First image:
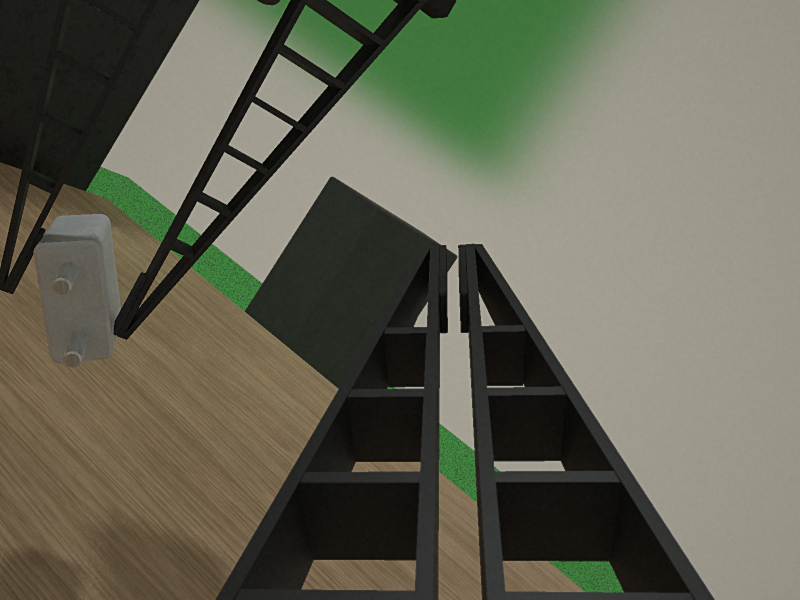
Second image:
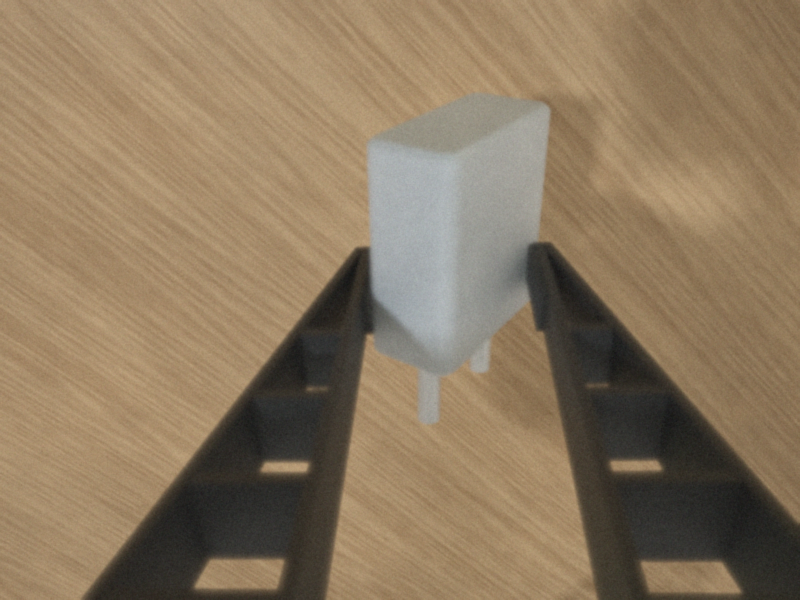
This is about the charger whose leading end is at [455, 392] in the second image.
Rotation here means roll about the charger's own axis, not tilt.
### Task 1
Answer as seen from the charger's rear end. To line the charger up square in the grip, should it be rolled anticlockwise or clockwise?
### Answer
anticlockwise
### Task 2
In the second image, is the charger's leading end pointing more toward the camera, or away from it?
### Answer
away
